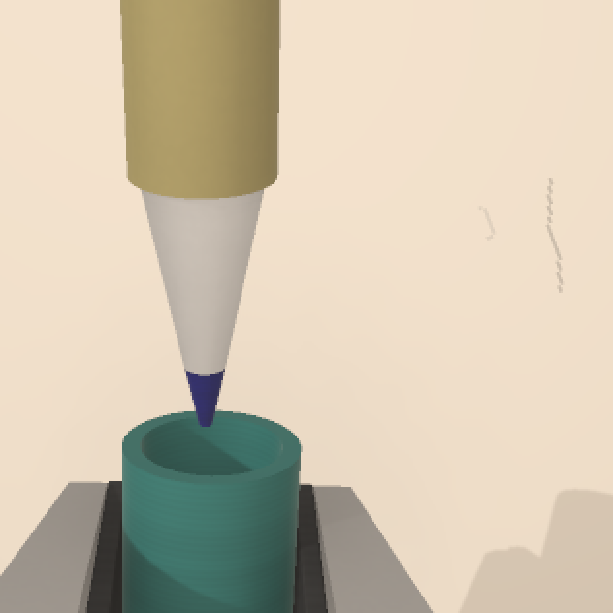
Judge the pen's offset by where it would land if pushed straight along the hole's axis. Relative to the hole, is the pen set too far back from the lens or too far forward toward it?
Too far forward toward the lens, 8.2 mm.

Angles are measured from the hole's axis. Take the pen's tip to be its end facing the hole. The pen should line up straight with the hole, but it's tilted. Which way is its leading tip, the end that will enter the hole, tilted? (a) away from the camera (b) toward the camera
a

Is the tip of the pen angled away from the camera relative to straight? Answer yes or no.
yes

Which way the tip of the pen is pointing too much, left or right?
It points too much to the right.

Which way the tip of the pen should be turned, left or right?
It should be turned to the left.
